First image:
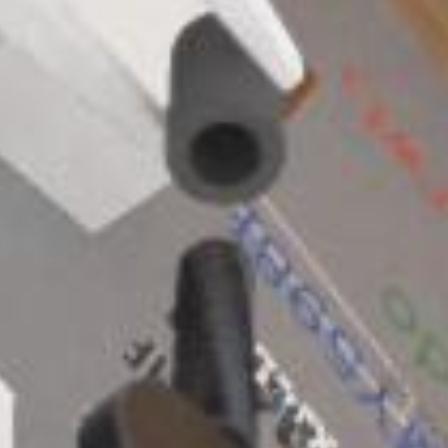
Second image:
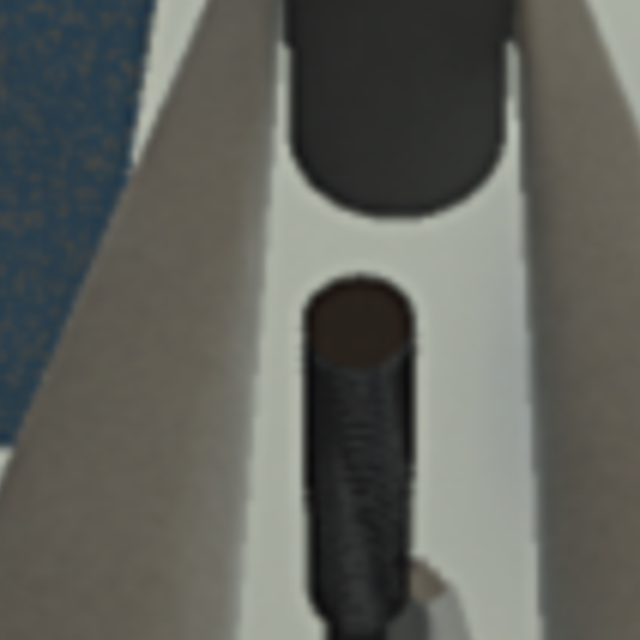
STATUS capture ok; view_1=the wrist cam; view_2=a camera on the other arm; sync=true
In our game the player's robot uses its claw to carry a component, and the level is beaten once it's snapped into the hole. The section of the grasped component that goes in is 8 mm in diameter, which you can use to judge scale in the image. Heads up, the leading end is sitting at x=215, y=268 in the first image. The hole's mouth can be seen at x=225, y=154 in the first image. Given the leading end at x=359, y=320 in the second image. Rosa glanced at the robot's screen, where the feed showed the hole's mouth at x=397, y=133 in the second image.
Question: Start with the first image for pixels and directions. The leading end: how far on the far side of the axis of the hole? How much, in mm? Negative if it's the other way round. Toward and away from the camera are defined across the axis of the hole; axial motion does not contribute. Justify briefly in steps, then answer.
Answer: The first image: leading end at x=215, y=268, hole at x=225, y=154
The second image: leading end at x=359, y=320, hole at x=397, y=133
Let g be the gap along the axis, d the offset away from the first image's camera, and s the offset to the right in the first image
s ≈ -0.9 mm
In the first image it looks 11.7 mm out along the axis: 0.46 g + 0.89 d = 11.7
In the second image it looks 12.0 mm out along the axis: 0.62 g - 0.58 d - 0.52 s = 12.0
Solving: g = 20.8 mm, d = 2.4 mm
Answer: 2.4
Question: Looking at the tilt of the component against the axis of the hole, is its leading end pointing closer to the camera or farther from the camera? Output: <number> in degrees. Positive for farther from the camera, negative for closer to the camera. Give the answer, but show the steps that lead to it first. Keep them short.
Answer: If it were straight, the component would be seen about 30° from end-on
It's seen about 30° from end-on
Its back end leans 30 - 30 = 0°
Answer: 0
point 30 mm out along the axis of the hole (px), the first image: x=224, y=294
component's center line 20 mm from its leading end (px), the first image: x=213, y=376
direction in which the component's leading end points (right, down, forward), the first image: [0.01, -0.44, 0.90]
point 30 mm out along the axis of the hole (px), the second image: x=392, y=416
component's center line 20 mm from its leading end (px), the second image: x=358, y=490
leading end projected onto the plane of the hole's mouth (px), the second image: x=359, y=117
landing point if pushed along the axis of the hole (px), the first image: x=216, y=174
